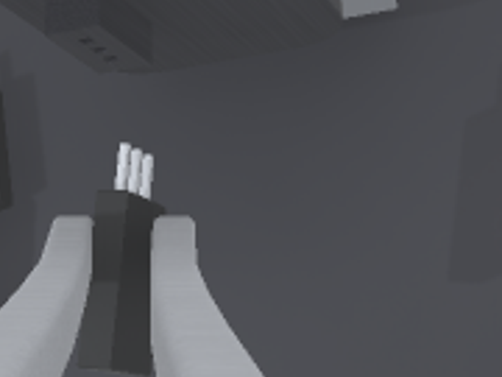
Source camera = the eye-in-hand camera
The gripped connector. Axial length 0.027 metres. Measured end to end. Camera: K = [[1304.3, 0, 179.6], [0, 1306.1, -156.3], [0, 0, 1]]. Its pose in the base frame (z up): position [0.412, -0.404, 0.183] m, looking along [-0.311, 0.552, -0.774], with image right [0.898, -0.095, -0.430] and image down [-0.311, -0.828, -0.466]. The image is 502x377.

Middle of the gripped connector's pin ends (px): (137, 149)
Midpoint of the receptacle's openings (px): (99, 50)
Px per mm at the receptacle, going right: 7.4
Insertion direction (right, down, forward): [0.00, -0.86, 0.52]
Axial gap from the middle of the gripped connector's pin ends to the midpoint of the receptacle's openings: 13 mm
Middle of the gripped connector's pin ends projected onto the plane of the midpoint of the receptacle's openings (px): (138, 60)
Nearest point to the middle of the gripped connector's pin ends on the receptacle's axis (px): (96, 141)
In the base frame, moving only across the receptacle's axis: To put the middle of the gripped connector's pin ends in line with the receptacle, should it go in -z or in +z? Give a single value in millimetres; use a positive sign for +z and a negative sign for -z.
5
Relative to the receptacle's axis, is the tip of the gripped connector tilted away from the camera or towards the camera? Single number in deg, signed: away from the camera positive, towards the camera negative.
-7.1
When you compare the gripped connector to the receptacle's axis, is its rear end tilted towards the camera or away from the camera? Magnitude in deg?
7.1 deg away
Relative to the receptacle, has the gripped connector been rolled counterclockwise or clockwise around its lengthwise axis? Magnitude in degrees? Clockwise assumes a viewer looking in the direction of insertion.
1.4 deg clockwise
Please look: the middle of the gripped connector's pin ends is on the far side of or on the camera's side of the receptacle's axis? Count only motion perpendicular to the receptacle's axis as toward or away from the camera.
Far side
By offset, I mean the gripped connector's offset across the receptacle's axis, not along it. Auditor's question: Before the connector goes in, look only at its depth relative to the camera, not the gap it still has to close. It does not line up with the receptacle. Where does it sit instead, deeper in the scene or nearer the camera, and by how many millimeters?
Deeper in the scene, 3 mm
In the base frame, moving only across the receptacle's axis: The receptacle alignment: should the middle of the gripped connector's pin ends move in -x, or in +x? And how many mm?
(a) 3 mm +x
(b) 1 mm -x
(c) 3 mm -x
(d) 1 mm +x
c
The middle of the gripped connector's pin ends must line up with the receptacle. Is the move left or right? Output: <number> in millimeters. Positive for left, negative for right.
5
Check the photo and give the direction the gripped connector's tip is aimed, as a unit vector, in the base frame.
[0.23, 0.97, 0.07]
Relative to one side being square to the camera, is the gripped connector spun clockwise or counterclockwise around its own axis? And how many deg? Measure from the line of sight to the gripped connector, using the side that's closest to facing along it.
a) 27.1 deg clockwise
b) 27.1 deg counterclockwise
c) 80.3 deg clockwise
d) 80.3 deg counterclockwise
b
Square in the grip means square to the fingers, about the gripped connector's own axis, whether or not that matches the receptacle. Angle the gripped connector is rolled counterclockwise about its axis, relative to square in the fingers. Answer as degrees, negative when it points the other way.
24.3
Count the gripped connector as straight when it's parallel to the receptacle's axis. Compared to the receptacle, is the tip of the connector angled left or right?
Right.
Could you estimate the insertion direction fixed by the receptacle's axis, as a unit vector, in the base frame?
[0.10, 0.99, 0.00]
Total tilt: 8.6 deg
